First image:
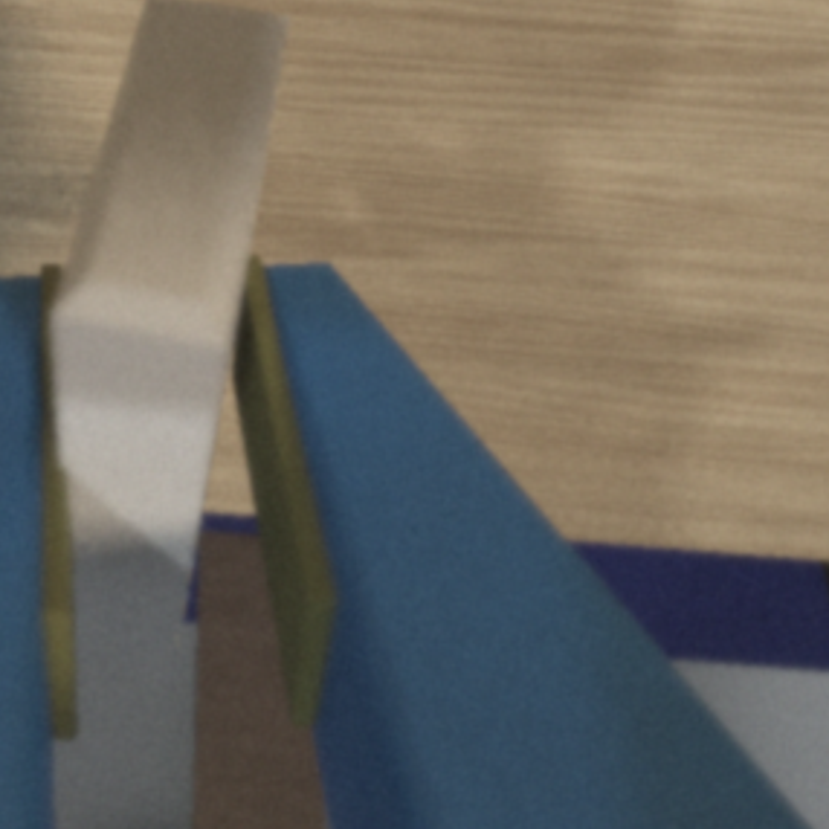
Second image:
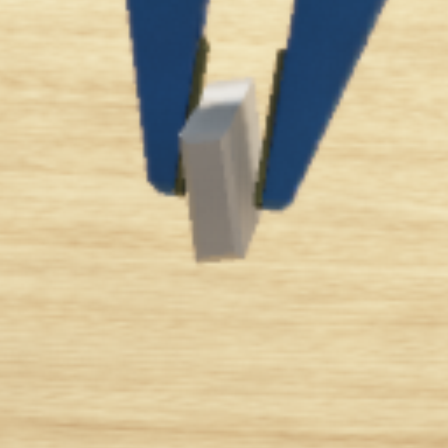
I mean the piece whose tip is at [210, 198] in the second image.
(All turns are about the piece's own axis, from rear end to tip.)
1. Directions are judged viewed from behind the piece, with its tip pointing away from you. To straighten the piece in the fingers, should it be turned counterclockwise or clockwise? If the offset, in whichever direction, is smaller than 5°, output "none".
Counterclockwise
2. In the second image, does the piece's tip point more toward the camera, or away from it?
Toward
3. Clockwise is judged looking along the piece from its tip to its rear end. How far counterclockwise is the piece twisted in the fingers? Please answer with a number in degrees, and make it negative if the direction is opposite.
16
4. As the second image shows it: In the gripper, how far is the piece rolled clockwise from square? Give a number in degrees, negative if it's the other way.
-16
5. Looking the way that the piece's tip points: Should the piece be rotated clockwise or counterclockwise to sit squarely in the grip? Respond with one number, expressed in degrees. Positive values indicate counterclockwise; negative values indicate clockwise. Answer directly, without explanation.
16
